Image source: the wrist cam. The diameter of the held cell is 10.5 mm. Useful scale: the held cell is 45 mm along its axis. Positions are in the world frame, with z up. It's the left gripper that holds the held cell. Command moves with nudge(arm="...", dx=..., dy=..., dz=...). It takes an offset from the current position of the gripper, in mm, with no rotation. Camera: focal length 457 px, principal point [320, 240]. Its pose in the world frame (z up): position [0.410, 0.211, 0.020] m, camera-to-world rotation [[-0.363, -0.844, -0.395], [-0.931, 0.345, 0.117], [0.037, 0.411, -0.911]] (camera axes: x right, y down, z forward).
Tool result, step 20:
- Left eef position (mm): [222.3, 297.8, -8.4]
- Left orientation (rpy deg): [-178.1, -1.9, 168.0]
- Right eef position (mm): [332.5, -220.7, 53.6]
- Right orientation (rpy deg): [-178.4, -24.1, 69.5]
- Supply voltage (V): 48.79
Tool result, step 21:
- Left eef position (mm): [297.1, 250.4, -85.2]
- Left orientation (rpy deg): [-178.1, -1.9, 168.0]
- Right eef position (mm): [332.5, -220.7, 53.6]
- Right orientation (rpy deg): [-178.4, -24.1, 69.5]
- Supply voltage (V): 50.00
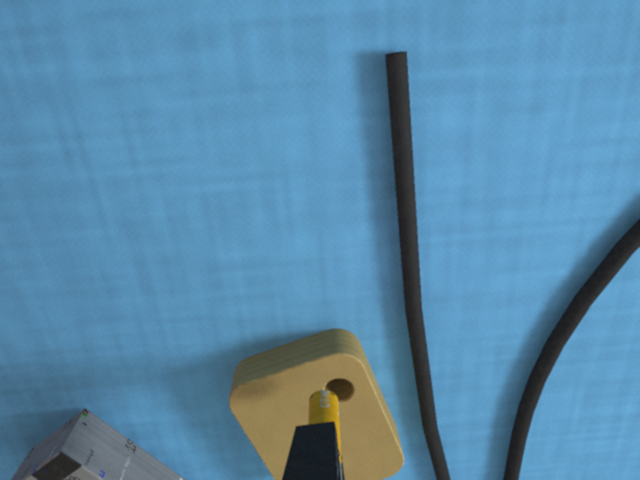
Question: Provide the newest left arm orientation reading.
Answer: [-178.1, -1.9, 168.0]
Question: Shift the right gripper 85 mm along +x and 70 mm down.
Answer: nudge(arm="right", dx=85.0, dy=0.0, dz=-70.0)
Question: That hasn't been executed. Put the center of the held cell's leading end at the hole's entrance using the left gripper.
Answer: nudge(arm="left", dx=-8.2, dy=-3.7, dz=-11.6)
